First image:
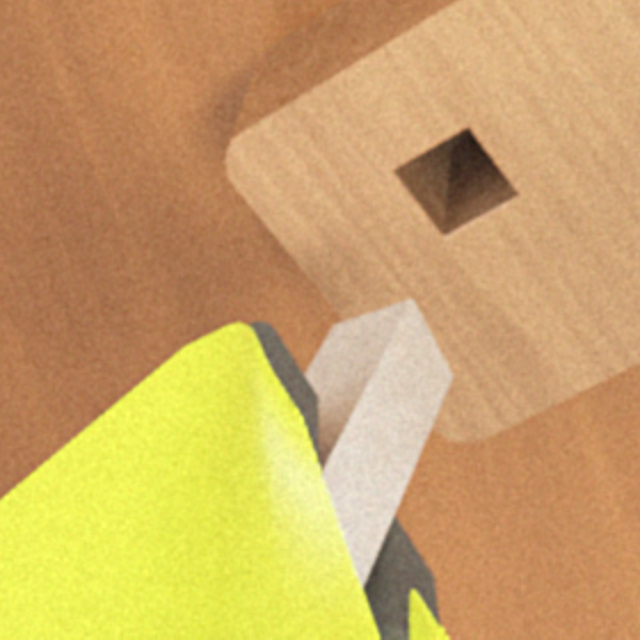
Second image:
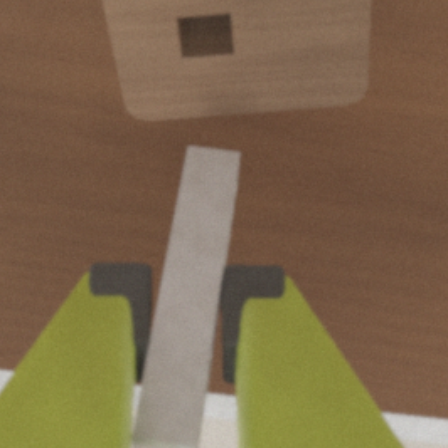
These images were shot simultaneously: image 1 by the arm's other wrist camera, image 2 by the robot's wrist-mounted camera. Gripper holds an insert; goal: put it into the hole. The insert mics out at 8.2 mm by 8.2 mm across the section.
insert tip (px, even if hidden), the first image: (394, 348)
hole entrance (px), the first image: (455, 183)
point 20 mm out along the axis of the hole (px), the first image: (447, 290)
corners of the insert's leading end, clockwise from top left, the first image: (341, 325), (411, 301), (448, 371), (378, 393)
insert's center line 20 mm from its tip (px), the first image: (330, 473)
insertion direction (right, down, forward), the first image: [0.12, -0.43, 0.89]
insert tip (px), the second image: (213, 161)
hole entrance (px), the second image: (206, 37)
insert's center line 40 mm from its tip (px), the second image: (172, 407)
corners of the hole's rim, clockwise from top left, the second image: (176, 18), (230, 14), (234, 55), (182, 59)
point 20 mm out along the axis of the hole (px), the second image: (208, 117)
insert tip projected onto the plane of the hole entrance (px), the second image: (210, 61)
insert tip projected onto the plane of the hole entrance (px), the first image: (411, 211)
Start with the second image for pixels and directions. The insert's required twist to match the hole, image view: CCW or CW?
CCW
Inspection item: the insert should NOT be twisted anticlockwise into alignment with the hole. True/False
False
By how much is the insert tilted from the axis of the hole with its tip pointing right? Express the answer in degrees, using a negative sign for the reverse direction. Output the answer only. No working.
9
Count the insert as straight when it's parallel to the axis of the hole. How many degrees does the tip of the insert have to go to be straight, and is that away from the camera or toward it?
7°, away from the camera
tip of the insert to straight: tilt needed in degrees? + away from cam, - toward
+7°
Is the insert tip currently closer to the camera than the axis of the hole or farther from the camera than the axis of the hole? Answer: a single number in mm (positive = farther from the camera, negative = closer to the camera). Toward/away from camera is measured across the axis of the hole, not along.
5.6
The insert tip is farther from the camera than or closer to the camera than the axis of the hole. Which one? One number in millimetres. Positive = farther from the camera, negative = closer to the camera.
5.6
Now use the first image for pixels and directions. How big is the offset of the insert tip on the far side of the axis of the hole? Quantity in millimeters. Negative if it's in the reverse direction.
3.7
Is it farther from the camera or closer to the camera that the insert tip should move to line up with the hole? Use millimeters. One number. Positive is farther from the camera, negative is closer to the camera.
-3.7
